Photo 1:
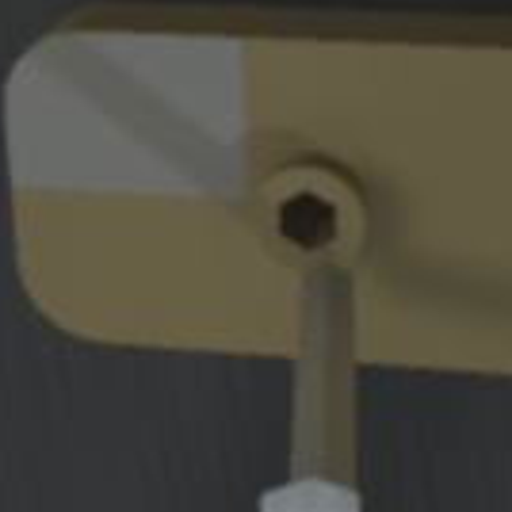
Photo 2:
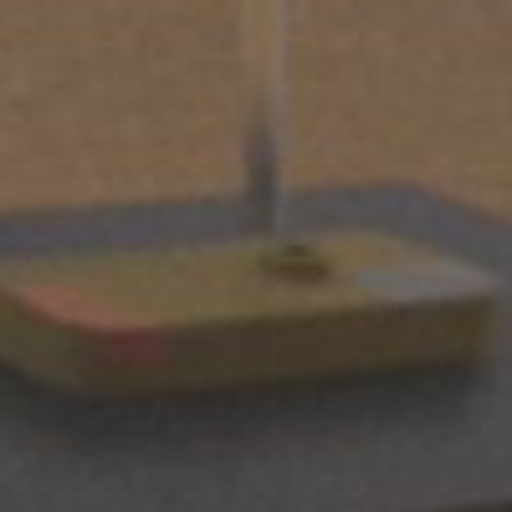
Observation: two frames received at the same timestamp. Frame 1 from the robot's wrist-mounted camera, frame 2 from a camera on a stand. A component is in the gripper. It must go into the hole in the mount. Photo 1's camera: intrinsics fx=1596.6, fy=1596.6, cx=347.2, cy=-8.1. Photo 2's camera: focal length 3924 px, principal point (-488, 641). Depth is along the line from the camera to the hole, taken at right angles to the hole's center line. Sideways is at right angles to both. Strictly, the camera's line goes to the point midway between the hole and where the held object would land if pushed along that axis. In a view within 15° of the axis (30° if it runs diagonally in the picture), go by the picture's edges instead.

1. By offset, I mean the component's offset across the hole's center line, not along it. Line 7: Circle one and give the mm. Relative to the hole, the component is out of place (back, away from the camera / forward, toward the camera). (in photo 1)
Back, away from the camera, 5 mm
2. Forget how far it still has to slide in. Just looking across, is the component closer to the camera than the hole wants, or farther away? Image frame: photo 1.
farther away
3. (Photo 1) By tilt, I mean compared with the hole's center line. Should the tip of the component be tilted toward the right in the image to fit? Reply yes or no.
yes
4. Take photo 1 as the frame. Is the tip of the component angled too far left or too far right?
Too far left
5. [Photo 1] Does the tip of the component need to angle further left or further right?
Further right
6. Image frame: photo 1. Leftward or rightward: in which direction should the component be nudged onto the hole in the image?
Leftward
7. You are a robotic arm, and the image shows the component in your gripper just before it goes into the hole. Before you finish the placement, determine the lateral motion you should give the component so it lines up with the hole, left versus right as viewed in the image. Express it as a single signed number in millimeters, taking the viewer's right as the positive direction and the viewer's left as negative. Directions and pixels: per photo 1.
-4 mm
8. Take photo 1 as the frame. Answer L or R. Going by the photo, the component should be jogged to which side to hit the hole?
L
